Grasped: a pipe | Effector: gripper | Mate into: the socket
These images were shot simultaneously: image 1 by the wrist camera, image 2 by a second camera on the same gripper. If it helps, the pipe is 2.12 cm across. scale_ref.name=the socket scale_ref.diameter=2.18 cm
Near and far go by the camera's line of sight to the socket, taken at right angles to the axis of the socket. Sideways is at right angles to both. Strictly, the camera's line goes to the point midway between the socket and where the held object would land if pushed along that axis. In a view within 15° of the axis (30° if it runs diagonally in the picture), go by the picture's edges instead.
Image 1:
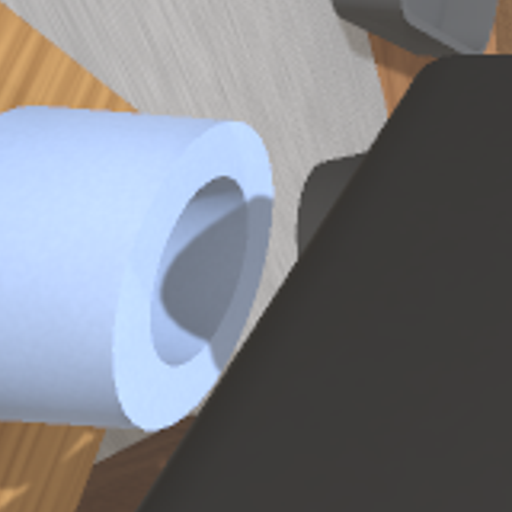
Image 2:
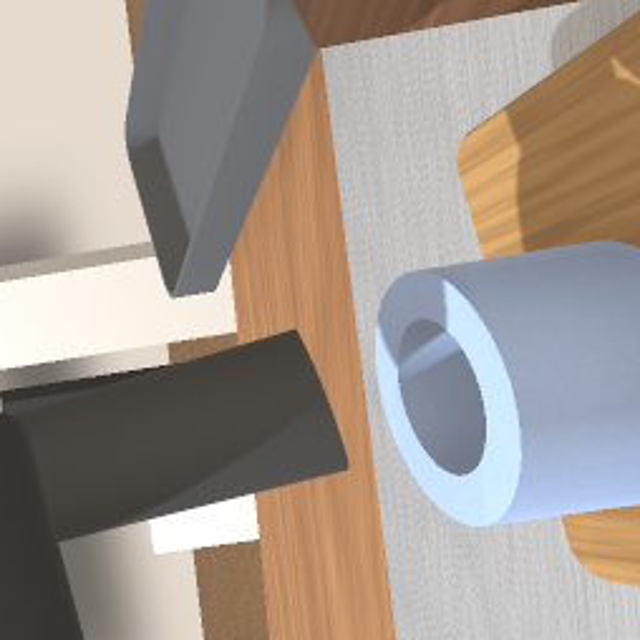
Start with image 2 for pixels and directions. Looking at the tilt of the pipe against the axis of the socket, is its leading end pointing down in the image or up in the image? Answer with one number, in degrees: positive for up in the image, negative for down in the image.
7
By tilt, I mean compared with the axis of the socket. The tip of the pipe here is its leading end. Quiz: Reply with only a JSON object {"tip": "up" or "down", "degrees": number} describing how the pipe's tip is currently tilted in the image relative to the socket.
{"tip": "up", "degrees": 7}
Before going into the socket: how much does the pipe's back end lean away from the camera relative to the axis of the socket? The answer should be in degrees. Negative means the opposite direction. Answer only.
16
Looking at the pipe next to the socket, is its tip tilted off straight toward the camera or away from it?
Its tip is tilted off toward the camera.
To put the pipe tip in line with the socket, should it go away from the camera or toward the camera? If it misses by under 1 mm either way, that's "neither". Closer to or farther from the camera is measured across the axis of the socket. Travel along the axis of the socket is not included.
toward
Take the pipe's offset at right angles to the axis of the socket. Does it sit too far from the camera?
Yes.
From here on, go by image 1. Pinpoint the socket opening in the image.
x=202, y=268
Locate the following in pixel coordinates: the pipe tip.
x=334, y=245
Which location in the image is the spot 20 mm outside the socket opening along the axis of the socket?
x=368, y=280
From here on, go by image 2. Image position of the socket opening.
x=438, y=396
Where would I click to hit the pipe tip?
x=320, y=398
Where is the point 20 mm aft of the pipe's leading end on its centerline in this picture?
x=183, y=436
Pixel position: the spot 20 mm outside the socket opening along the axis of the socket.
x=291, y=418
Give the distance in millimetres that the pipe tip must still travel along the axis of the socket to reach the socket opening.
13.9 mm
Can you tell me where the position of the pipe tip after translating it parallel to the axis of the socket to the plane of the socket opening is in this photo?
x=418, y=383
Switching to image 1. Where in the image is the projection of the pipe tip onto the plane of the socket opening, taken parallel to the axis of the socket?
x=223, y=237
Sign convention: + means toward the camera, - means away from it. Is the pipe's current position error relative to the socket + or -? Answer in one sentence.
The error is -.
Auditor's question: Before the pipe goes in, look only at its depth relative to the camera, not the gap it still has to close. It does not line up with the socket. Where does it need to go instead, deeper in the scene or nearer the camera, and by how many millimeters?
Nearer the camera, 3.1 mm
